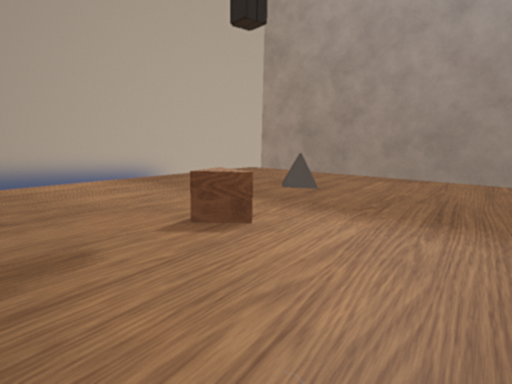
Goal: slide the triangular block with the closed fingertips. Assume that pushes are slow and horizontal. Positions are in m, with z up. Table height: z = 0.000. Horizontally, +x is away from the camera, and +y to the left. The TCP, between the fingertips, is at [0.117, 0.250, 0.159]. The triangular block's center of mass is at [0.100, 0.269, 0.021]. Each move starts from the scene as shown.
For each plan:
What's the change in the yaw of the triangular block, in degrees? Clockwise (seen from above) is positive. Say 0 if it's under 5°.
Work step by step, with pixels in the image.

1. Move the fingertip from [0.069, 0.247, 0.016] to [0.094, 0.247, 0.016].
Center of mass: [221, 194]
Path: [247, 208] to [247, 202]
Looking along the push, its line passes 0.022 m right of the center of mass.
Pushing on the right turns it counterclockwise.
Answer: -36

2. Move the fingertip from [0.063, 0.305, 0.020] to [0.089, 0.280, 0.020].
Center of mass: [221, 194]
Path: [165, 202] to [205, 197]
Looking along the push, its line passes 0.001 m left of the center of mass.
The fingertip meets that side 45° from head-on, so it slides along it, and the force ends up left of the center of mass.
That turns it clockwise.
Answer: 16

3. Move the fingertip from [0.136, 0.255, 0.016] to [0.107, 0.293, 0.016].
Center of mass: [221, 194]
Path: [240, 193] to [194, 198]
Looking along the push, its line passes 0.020 m right of the center of mass.
Pushing on the right turns it counterclockwise.
Answer: -67
